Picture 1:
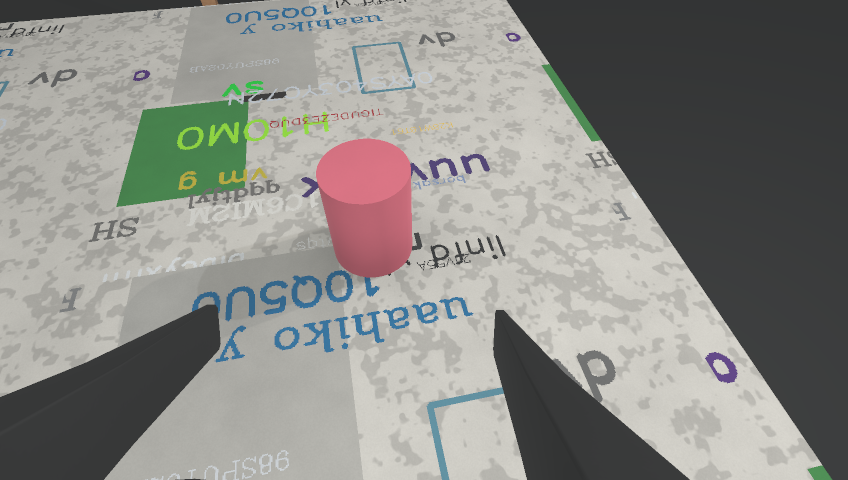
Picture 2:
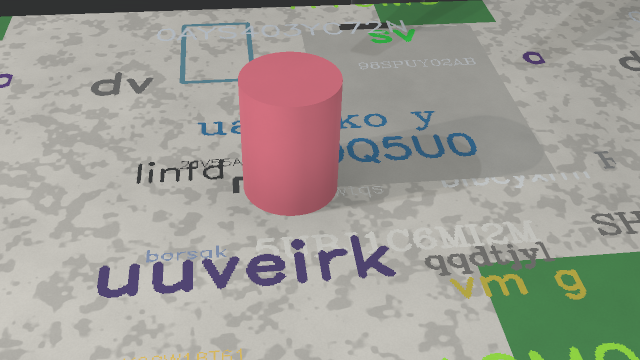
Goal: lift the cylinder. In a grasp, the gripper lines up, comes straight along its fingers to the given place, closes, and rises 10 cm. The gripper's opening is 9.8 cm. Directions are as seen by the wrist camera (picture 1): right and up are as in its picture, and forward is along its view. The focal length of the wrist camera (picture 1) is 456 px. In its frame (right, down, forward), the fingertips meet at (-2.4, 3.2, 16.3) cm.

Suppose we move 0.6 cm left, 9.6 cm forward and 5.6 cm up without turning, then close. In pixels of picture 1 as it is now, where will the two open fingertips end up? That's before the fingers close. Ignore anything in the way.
(284, 196) and (456, 199)

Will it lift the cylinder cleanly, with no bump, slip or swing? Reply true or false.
true

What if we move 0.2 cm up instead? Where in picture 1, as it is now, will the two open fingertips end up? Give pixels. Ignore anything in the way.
(219, 321) and (494, 326)

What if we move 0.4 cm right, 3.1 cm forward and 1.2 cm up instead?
(262, 282) and (492, 287)

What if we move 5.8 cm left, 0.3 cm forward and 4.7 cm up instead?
(63, 196) and (332, 201)

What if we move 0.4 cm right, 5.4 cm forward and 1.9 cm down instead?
(279, 345) and (485, 349)

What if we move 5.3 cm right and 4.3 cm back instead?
(346, 356) and (721, 364)

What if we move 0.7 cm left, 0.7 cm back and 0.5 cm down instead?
(190, 343) and (477, 349)

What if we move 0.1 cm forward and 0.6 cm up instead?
(220, 307) and (493, 313)

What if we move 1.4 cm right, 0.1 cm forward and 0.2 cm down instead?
(260, 329) and (533, 335)
